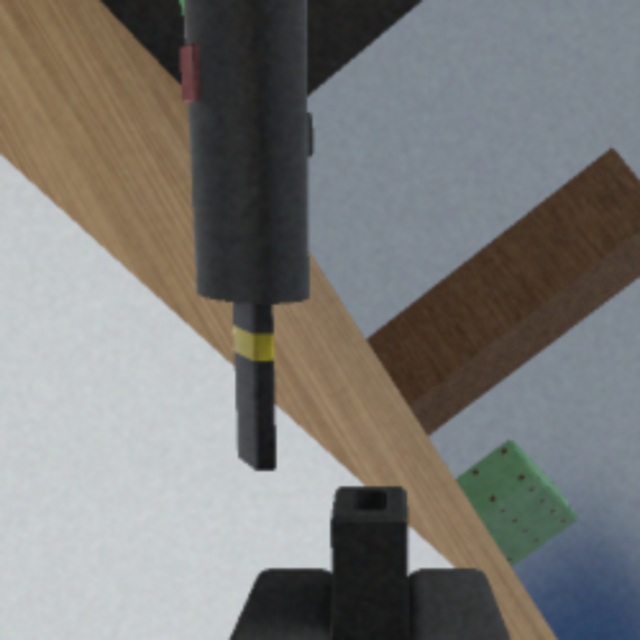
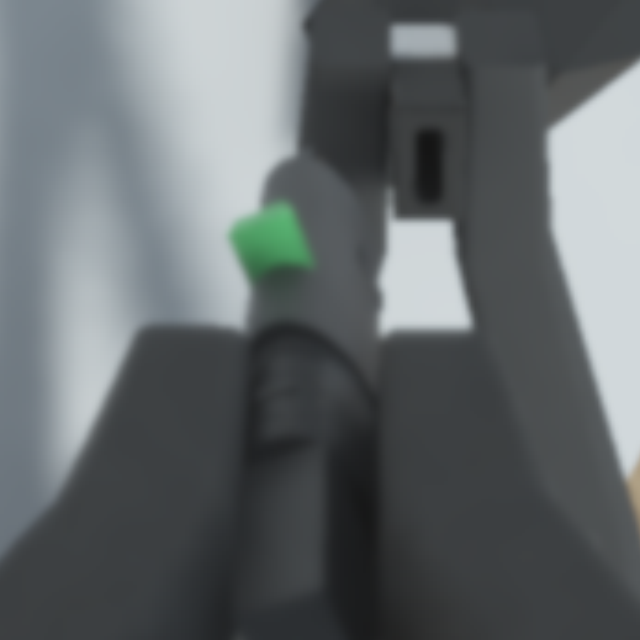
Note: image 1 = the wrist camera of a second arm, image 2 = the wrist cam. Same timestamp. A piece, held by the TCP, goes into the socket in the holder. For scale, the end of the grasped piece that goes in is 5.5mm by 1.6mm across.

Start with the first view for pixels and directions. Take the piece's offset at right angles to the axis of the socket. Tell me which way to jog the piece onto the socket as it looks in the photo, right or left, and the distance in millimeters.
Right, 8 millimeters

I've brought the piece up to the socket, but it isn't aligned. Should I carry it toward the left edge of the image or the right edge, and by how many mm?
The right edge, 8 mm

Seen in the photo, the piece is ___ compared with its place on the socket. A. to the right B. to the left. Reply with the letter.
B
